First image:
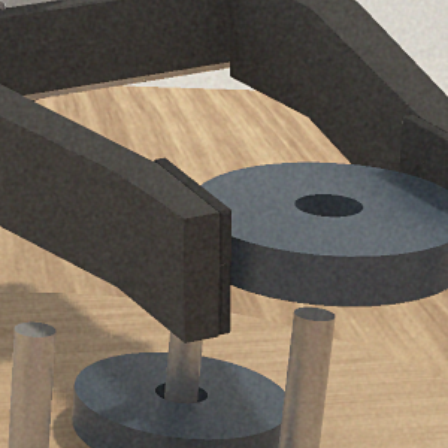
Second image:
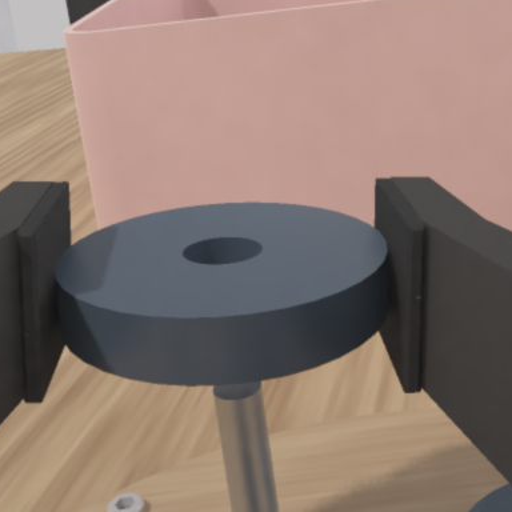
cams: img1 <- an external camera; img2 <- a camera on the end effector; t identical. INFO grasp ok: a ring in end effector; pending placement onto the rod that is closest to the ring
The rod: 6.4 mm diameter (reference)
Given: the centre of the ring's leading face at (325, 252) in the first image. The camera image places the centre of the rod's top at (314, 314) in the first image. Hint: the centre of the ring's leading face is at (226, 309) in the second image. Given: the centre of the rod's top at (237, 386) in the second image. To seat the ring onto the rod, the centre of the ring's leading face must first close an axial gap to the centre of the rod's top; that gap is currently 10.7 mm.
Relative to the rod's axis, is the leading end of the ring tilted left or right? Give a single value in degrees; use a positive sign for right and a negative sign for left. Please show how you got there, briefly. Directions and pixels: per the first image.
Leading end at (325, 252)
10 mm back along its center line: (329, 193)
If it were straight, that would be at (332, 192)
The difference has a component of 2.6 px left
At about 6.76 px/mm, that's 2.6 / 6.76 = 0.4 mm
Its top leans asin(0.4 / 10) = 2° that way, so its leading end points right
So: 2

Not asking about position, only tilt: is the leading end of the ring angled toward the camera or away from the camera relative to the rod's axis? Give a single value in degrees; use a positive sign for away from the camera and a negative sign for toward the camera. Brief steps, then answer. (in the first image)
If it were straight, the ring would be seen about 73° from end-on
It's seen about 68° from end-on
Its top leans 73 - 68 = 5° toward the camera, so its leading end points away from the camera
So: 5

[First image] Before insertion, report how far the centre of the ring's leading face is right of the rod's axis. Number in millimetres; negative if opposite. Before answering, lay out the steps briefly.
Leading end at (325, 252), rod at (314, 314)
Gap along the axis ≈ 10.7 mm
Pushed straight on, it lands at (317, 316)
Its miss has a component of 3.2 px right
Scale that way ≈ 6.56 px/mm
Offset = 3.2 / 6.56 = 0.5 mm
So: 0.5

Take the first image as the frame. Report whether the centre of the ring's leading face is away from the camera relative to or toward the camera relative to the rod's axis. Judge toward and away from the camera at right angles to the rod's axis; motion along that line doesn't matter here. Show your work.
The first image: leading end at (325, 252), rod at (314, 314)
The second image: leading end at (226, 309), rod at (237, 386)
Let g be the gap along the axis, d the offset away from the first image's camera, and s the offset to the right in the first image
s ≈ 0.5 mm
In the first image it looks 9.8 mm out along the axis: 0.94 g + 0.34 d = 9.8
In the second image it looks 9.7 mm out along the axis: 0.87 g - 0.41 d + 0.28 s = 9.7
Solving: g = 10.7 mm, d = -0.7 mm
So: toward
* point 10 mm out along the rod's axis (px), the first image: (321, 255)
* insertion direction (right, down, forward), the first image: [-0.02, 0.95, 0.30]
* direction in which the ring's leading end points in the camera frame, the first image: [0.05, 0.93, 0.36]
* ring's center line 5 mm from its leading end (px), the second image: (224, 272)
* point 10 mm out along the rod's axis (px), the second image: (226, 317)
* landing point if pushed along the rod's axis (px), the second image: (237, 382)

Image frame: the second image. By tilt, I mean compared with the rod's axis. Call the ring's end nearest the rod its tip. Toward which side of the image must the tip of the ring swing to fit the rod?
Right
